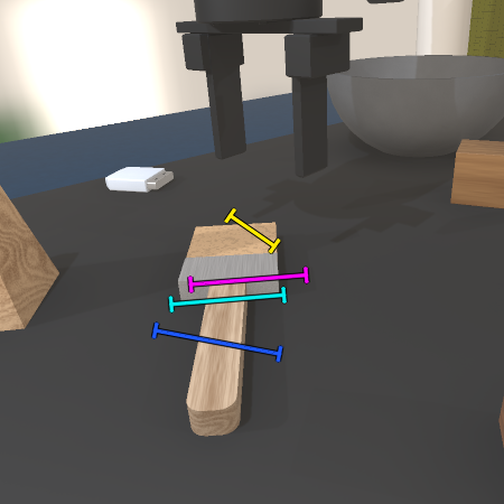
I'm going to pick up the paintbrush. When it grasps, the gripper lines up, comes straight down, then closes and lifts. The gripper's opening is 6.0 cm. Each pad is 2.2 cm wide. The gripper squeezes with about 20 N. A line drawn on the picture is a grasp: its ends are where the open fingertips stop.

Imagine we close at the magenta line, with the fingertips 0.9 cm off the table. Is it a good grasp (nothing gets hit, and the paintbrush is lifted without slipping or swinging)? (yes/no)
no
